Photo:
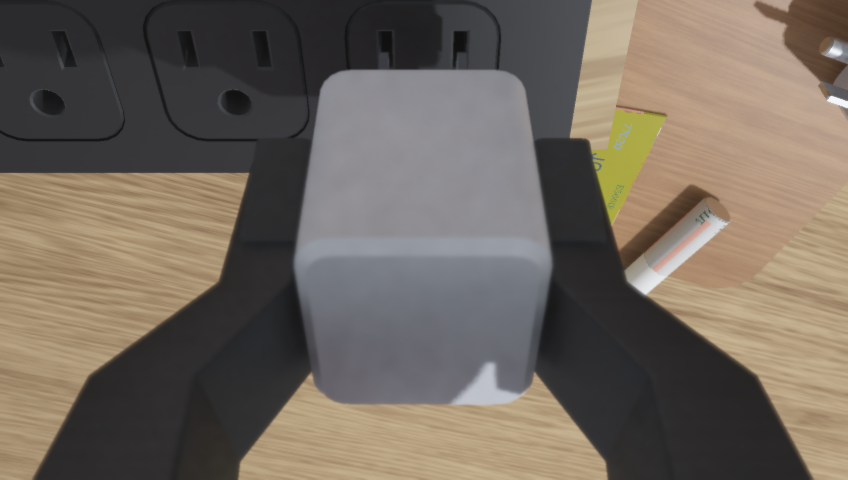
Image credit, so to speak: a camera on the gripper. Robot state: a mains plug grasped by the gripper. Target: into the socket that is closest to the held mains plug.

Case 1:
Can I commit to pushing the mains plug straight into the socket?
Yes. It's lined up and straight, so push it straight in.
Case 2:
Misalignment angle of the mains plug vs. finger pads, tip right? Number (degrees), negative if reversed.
0
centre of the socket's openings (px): (422, 76)
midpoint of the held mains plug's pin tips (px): (422, 93)
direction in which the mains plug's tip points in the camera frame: [0.00, -0.71, 0.70]
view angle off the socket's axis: 33°
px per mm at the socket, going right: 5.7
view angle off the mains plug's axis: 35°
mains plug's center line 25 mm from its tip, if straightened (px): (422, 190)
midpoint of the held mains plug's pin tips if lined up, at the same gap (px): (422, 93)
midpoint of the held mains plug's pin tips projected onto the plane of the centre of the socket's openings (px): (422, 76)
